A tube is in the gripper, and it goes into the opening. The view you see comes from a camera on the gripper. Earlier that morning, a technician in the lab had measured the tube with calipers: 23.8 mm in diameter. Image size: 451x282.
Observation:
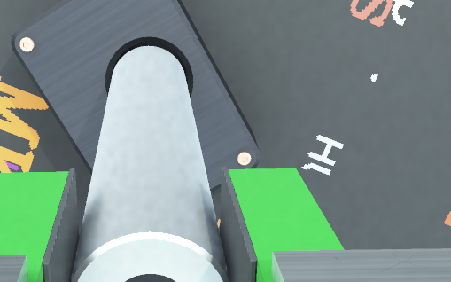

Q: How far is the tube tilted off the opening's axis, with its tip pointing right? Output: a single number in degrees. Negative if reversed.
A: -4

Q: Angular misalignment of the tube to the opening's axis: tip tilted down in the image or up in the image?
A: Up

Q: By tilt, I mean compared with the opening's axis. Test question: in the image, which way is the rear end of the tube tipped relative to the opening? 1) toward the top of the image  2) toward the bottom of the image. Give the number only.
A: 2

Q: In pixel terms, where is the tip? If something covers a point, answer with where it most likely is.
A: (148, 83)

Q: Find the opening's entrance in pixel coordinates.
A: (149, 82)

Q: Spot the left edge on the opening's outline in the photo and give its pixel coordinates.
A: (110, 82)

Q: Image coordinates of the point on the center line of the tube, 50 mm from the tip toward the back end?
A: (148, 128)

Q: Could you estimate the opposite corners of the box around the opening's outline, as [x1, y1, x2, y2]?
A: [110, 43, 187, 120]

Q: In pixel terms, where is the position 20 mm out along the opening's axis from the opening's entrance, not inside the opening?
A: (144, 93)

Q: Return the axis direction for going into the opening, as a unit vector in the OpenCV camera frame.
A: [0.06, -0.36, 0.93]

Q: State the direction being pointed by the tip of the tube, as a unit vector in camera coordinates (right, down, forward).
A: [-0.01, -0.42, 0.91]

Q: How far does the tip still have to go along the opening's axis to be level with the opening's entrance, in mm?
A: Hard to tell from nearly end-on: about 0 to 8 mm. A look from the side would help.

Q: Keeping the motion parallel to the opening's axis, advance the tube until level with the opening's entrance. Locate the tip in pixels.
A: (149, 82)
